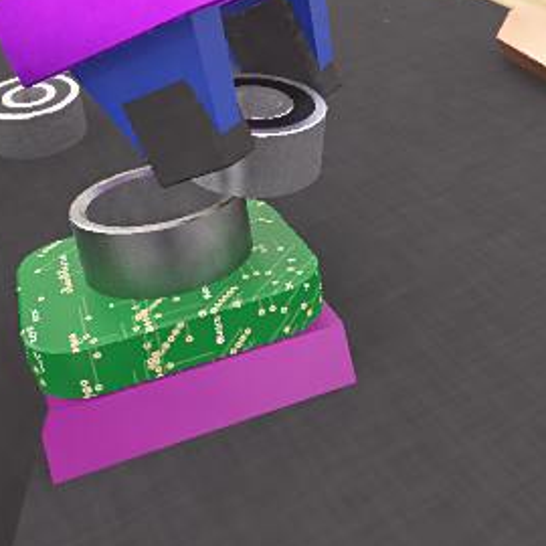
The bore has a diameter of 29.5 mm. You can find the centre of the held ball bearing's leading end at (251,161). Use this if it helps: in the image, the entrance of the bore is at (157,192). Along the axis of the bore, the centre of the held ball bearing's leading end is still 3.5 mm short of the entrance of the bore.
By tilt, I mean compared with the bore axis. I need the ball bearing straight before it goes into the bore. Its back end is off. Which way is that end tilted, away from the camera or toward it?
Toward the camera.
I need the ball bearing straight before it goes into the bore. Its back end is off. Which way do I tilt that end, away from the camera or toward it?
Away from the camera.
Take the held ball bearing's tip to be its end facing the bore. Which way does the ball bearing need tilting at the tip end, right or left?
Right
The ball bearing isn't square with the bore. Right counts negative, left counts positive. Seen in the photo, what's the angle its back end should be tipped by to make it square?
9°
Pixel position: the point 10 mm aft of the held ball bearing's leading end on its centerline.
(253,117)
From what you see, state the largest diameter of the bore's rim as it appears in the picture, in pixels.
146 px
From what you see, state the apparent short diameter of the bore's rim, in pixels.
52 px
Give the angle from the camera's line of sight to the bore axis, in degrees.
69 deg
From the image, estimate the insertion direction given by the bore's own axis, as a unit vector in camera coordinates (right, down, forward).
[0.11, 0.93, 0.36]
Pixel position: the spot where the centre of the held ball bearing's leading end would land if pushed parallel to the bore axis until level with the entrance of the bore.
(253,177)
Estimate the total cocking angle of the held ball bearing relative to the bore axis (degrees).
14 deg
